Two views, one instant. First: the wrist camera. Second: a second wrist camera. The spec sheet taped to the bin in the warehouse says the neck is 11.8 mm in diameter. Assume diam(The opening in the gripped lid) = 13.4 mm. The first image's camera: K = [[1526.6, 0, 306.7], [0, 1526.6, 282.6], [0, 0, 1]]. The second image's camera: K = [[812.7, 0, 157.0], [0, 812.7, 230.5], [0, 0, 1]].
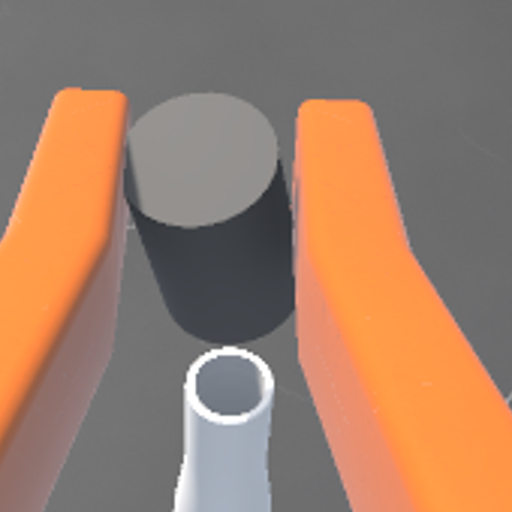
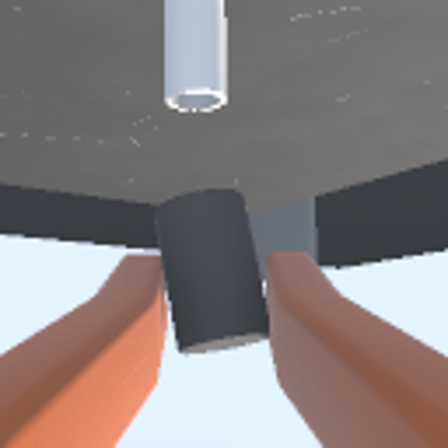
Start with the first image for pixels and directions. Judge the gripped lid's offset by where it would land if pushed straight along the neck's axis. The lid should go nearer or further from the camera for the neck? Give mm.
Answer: Nearer, 3.3 mm.
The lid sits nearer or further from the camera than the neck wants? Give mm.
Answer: Further, 3.3 mm.
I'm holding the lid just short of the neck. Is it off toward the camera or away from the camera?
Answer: It's off away from the camera.
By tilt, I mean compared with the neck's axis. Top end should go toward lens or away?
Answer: away
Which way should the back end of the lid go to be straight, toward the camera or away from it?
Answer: Away from the camera, by 4.2°.
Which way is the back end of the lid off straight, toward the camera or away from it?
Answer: Toward the camera, by 4.2°.
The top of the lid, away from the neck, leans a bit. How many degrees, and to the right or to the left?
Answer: 9.9° to the left
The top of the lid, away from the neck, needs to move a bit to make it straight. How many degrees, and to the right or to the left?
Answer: 9.9° to the right
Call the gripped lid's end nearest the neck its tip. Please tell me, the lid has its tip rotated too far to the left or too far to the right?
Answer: Too far to the right.
